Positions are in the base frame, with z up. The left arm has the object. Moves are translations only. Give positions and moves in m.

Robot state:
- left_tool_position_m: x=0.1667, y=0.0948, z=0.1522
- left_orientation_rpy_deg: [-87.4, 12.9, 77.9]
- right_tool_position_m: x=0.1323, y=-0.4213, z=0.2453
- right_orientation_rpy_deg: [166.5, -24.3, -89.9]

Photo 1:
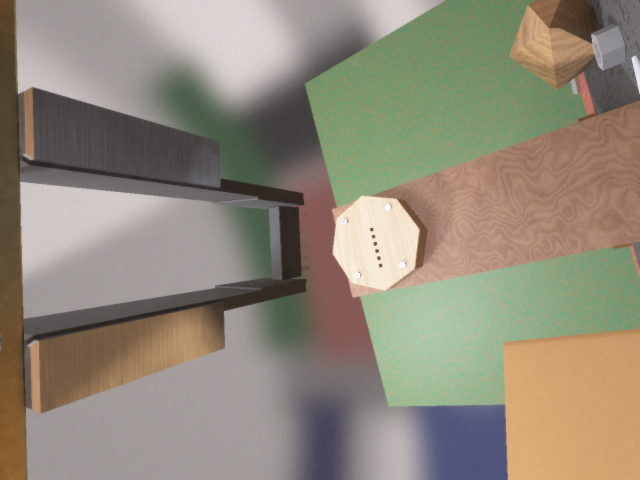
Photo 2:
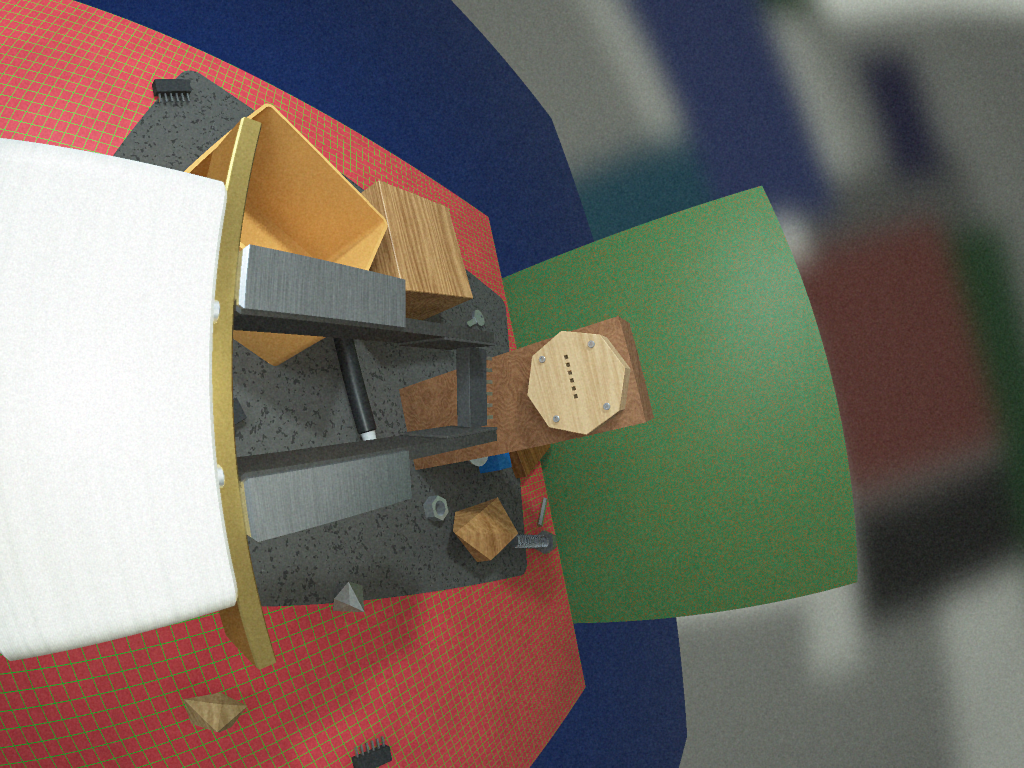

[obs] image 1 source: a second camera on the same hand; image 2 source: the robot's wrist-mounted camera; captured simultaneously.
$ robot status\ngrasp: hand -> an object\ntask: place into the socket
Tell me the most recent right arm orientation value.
[166.5, -24.3, -89.9]
